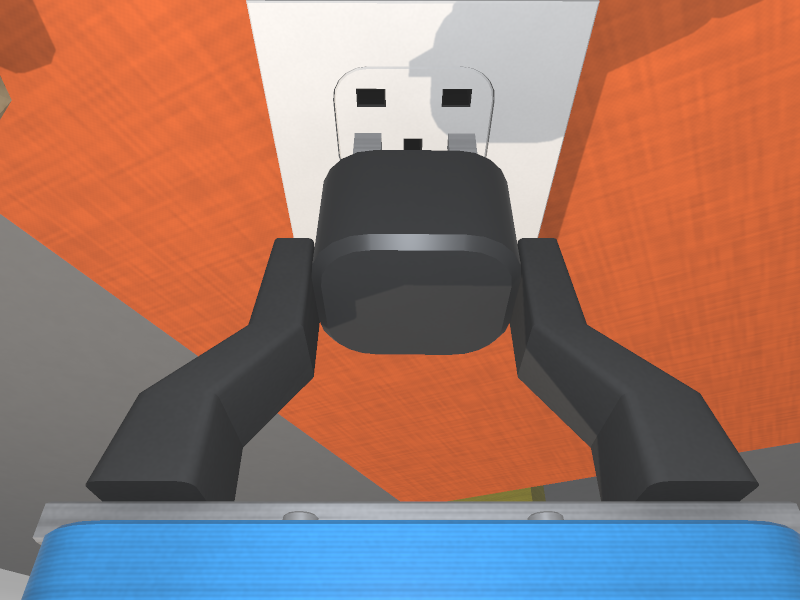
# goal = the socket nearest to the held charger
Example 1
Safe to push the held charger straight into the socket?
Yes. It's lined up and straight, so slide it straight in.
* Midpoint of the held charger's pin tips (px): x=413, y=170
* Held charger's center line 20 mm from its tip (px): x=414, y=226
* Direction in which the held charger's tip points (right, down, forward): [0.01, -0.78, 0.62]
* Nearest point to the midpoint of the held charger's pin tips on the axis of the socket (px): x=413, y=170
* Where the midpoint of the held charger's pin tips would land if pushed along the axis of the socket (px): x=413, y=129
